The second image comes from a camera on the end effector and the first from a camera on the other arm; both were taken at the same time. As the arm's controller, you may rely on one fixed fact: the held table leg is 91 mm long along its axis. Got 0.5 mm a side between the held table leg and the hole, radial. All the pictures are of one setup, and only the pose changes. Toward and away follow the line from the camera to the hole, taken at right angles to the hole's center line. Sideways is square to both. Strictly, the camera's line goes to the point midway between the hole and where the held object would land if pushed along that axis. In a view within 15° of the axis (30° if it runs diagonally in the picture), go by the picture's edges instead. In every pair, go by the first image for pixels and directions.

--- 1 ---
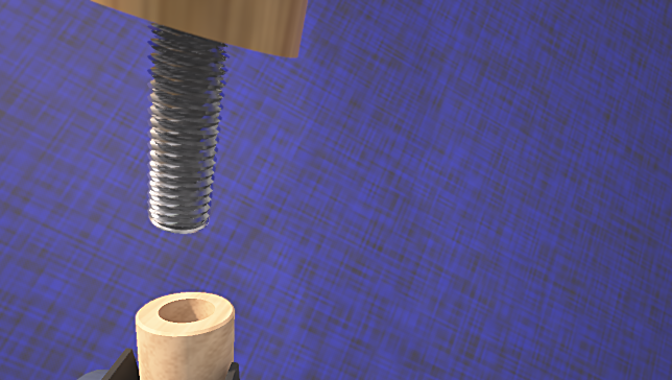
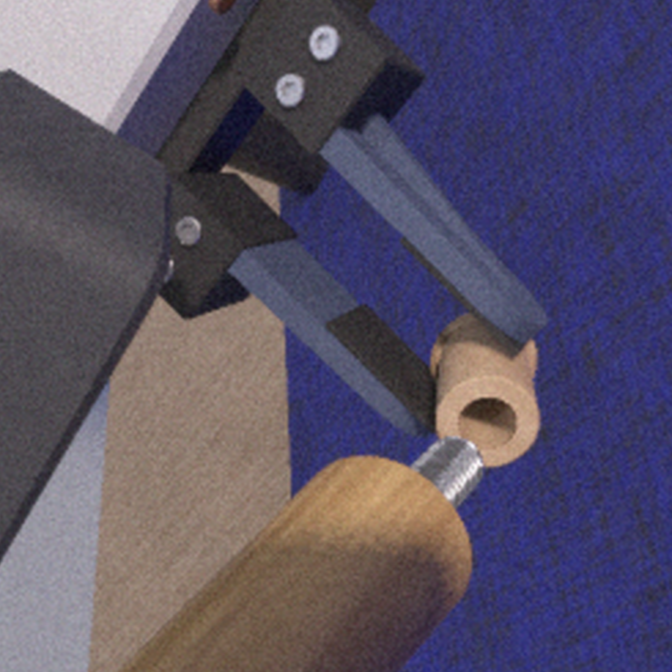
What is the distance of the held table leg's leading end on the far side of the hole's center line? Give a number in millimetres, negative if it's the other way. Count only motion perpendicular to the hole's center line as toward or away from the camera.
-5
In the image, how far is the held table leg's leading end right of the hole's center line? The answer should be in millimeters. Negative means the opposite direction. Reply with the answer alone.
-1
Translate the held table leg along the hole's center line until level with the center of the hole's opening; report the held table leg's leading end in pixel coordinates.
(182, 324)
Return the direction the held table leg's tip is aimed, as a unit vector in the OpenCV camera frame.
[-0.27, 0.79, 0.55]

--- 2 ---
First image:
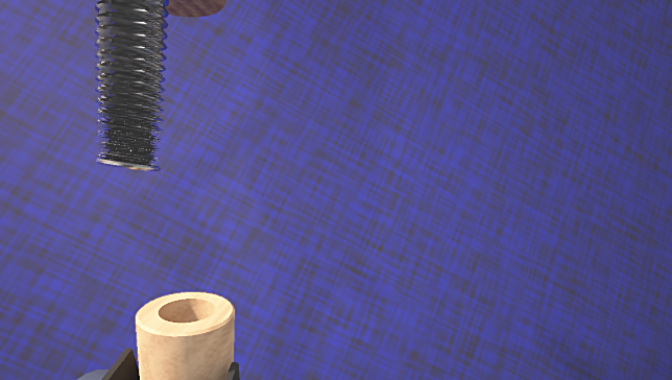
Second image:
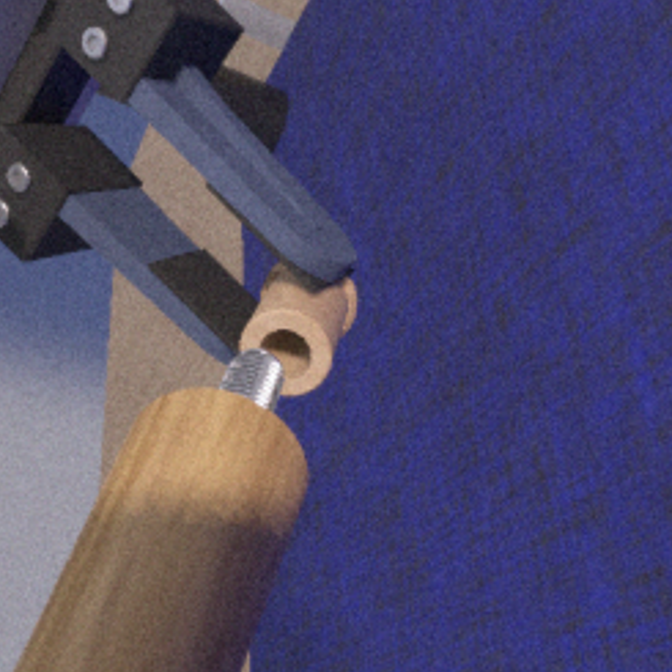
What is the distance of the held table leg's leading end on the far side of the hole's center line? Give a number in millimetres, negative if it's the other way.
-1
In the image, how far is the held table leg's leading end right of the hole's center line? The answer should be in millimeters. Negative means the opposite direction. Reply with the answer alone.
-7
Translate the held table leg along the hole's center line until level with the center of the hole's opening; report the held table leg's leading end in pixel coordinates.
(139, 317)
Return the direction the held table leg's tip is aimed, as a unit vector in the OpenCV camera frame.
[-0.15, 0.96, 0.24]

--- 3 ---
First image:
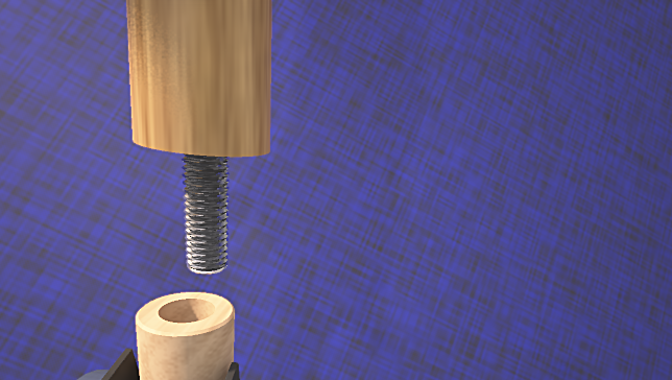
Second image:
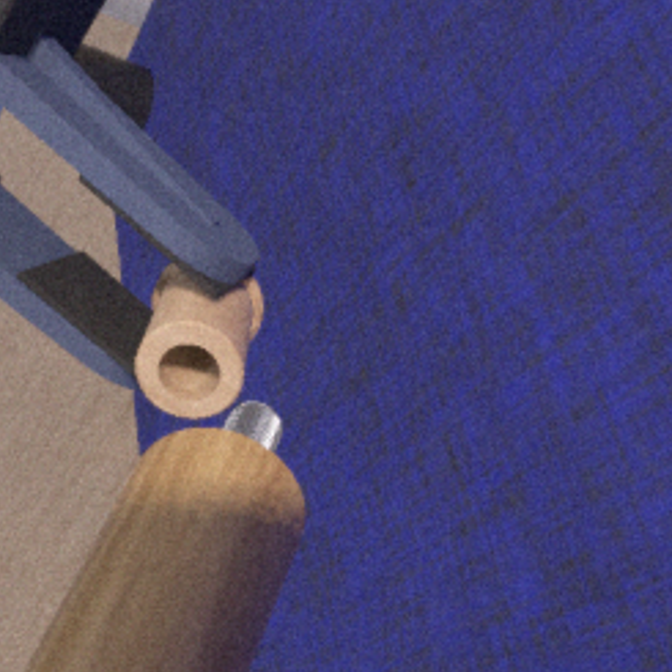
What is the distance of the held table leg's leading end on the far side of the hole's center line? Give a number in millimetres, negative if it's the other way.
+11
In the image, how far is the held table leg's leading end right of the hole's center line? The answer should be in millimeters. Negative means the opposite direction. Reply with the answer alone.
+4
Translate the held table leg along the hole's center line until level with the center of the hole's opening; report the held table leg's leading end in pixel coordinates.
(207, 284)
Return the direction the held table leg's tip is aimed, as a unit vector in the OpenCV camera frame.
[-0.11, 0.90, 0.42]

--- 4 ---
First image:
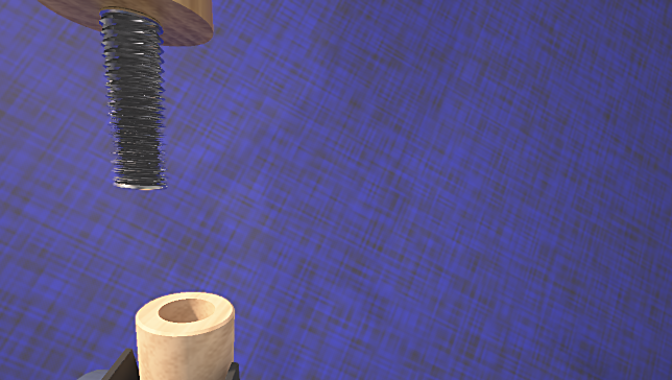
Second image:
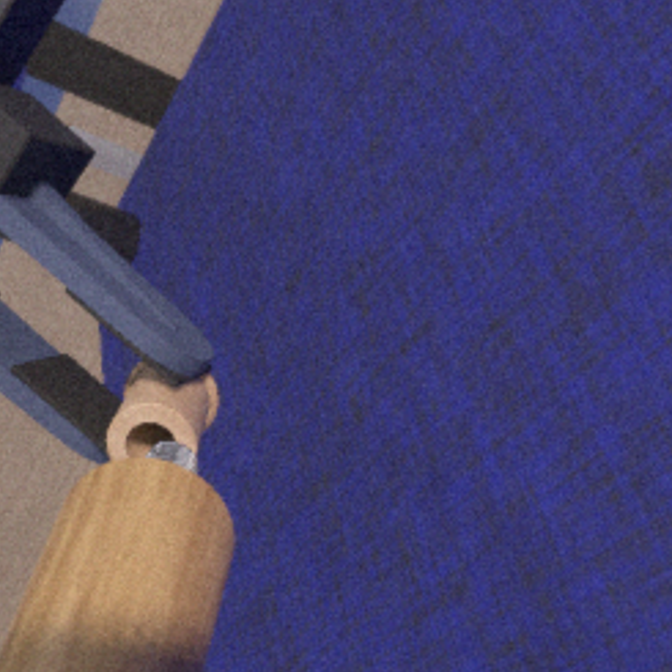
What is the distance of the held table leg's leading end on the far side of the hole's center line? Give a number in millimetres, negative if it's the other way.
+5
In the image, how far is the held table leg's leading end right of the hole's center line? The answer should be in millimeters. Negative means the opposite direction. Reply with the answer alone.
-6
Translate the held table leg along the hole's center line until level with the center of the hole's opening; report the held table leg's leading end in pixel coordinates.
(148, 299)
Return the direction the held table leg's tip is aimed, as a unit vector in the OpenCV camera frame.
[-0.08, 0.96, 0.28]

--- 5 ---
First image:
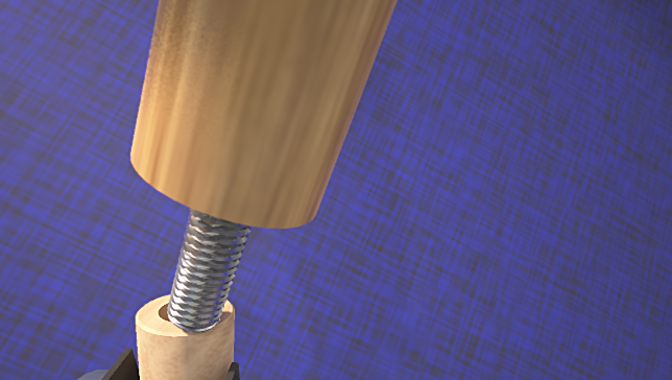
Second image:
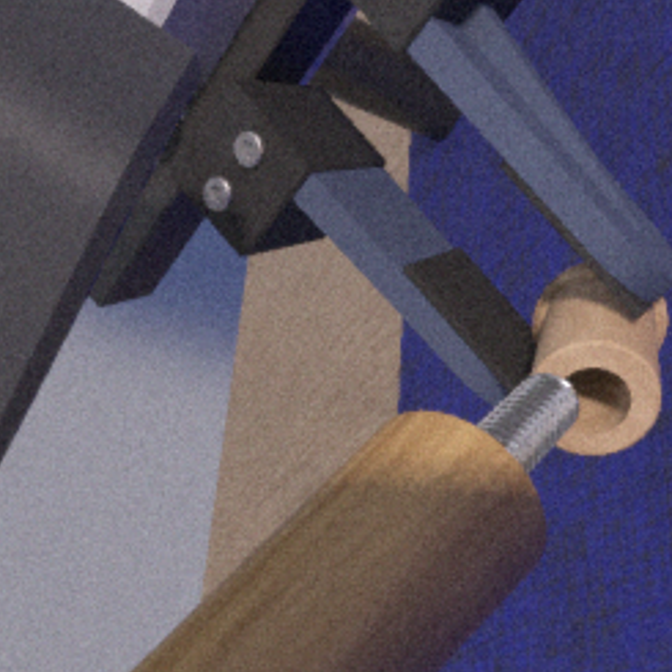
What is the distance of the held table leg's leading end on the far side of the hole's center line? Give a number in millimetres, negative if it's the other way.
-5
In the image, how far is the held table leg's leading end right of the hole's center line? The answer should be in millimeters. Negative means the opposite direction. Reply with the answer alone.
+1
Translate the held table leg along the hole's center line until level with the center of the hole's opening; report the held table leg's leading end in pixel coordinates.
(194, 322)
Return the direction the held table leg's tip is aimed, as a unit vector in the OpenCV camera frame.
[-0.37, 0.80, 0.48]
